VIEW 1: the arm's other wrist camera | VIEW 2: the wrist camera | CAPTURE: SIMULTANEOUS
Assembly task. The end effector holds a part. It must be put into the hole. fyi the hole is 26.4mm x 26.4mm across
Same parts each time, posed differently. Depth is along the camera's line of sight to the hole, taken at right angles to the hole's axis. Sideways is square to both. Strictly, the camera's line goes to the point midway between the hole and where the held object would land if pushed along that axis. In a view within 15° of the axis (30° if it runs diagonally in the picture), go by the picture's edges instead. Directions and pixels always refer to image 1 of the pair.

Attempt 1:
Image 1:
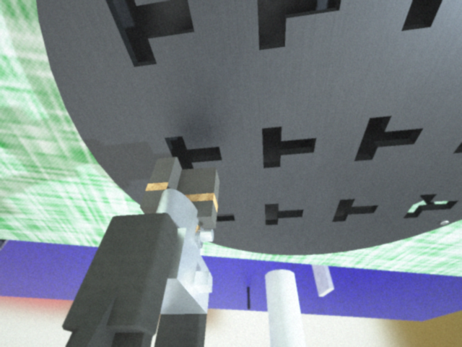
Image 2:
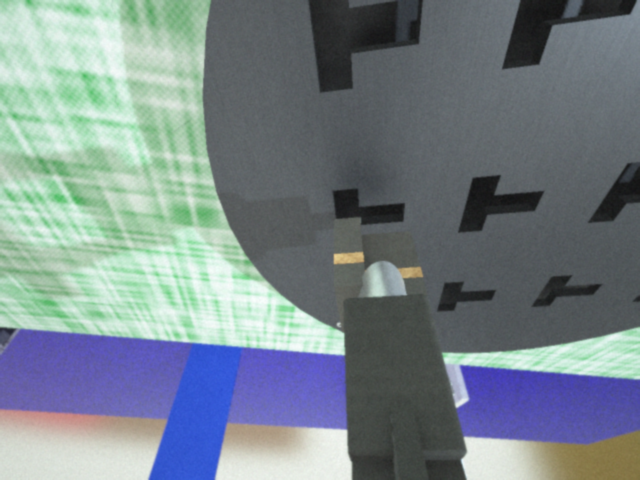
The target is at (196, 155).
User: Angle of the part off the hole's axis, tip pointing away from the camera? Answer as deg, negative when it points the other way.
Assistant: 0
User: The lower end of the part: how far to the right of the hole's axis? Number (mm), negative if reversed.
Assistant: 0
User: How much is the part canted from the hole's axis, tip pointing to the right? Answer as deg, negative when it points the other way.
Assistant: 0
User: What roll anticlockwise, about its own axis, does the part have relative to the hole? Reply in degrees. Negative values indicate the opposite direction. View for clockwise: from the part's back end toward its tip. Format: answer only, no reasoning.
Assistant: 0
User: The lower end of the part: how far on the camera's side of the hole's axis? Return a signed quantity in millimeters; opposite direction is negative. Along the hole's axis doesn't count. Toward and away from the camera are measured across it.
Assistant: 0
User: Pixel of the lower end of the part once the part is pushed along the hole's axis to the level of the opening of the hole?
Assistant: (196, 155)
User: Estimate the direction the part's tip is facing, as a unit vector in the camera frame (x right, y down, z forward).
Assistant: [0.02, -0.73, 0.68]

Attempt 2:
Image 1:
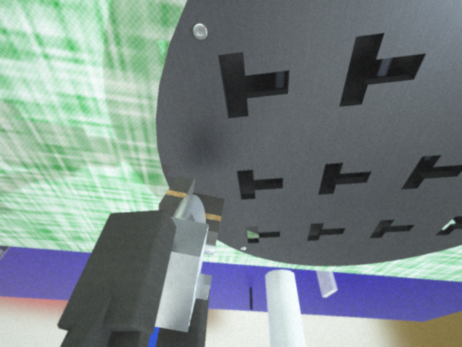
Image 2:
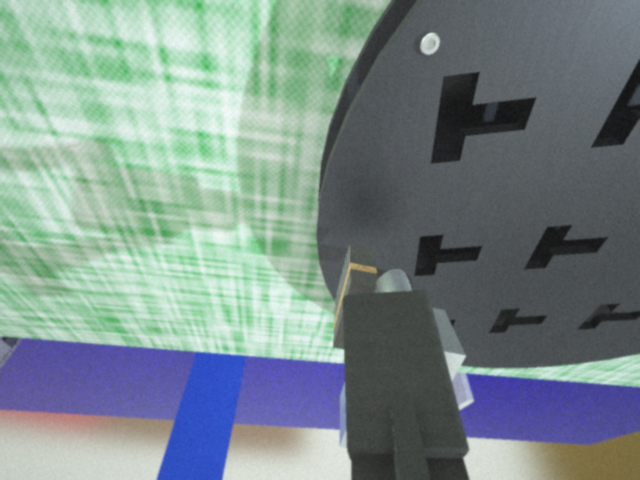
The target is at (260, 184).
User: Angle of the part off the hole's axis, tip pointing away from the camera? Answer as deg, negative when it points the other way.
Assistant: 21
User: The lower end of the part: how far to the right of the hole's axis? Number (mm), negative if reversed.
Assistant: -34
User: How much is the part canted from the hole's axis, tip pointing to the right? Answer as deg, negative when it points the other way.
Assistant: 3
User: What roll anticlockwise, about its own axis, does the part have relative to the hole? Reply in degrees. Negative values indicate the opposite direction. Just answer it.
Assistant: -17
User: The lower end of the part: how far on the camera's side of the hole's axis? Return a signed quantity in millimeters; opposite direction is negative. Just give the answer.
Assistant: 4
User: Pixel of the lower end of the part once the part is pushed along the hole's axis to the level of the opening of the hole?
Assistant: (203, 178)
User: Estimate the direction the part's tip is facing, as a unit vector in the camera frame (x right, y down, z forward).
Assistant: [0.06, -0.45, 0.89]

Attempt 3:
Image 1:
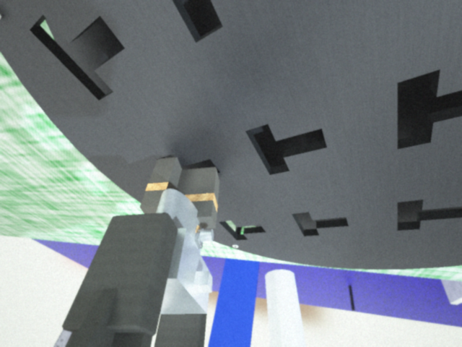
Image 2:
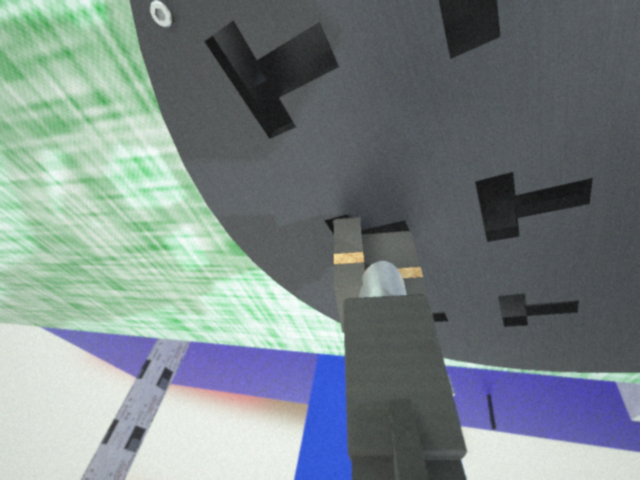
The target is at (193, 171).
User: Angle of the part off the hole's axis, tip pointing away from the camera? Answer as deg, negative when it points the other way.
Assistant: 7
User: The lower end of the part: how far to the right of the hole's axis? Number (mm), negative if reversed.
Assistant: 0
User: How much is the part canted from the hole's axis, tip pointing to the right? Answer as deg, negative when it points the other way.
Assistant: -7
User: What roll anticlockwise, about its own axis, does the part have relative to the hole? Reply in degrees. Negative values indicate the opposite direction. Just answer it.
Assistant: -21
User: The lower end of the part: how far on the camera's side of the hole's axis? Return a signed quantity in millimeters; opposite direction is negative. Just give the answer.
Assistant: 0
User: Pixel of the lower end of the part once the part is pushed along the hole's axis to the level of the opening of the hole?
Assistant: (194, 171)
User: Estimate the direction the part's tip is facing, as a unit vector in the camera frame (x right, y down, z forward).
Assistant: [0.02, -0.73, 0.68]
